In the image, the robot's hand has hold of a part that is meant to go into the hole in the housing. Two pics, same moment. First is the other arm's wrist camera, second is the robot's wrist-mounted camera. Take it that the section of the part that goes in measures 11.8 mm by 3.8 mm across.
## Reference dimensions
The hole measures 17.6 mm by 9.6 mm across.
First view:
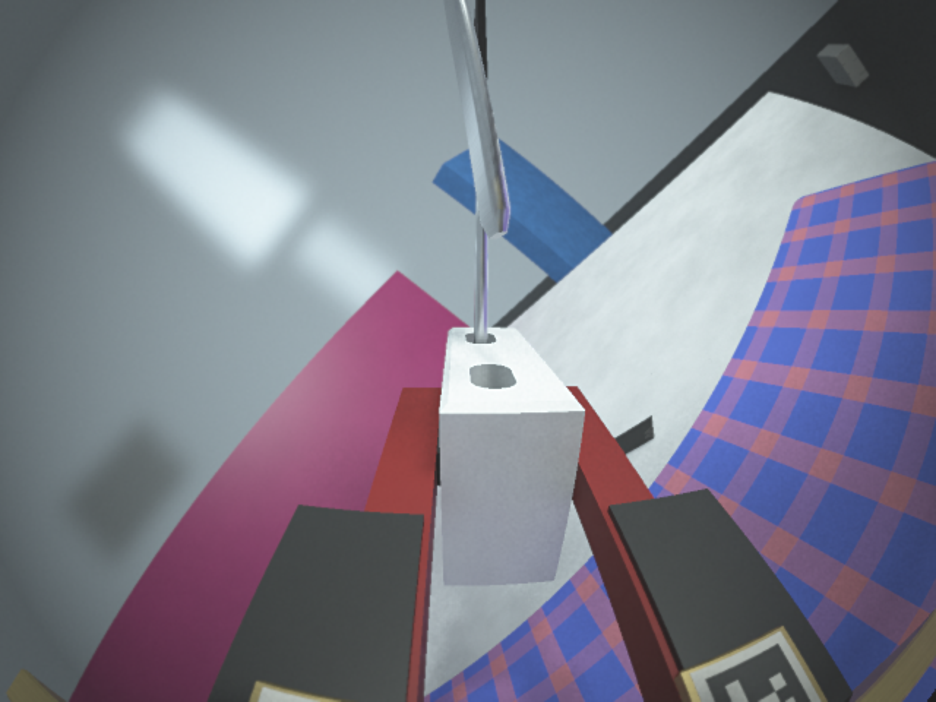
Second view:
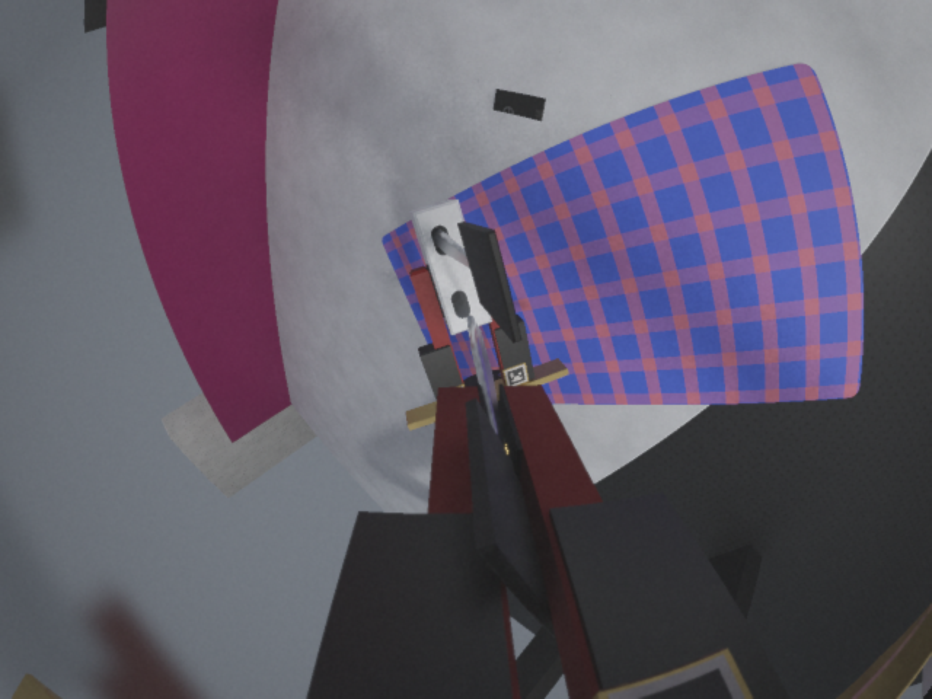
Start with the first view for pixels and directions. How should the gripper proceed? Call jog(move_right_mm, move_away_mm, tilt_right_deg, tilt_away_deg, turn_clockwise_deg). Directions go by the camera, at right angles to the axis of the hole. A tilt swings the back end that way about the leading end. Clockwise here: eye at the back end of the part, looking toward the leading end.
jog(-0.7, 2.1, 8, -6, 11)
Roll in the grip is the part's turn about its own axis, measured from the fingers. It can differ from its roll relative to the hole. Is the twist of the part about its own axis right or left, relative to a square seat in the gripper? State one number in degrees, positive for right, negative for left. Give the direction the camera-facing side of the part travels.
27
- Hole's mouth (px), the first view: (491, 375)
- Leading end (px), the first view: (497, 235)
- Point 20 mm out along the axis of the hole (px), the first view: (493, 281)
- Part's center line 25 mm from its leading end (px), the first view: (479, 125)
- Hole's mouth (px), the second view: (460, 304)
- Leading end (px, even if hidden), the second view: (473, 323)
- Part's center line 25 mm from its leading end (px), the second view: (476, 337)
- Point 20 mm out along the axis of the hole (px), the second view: (467, 314)
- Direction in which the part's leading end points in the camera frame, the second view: [-0.01, -0.30, 0.96]
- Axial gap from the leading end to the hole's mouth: 29.4 mm
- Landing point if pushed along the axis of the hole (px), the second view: (462, 307)
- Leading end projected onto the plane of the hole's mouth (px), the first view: (495, 378)
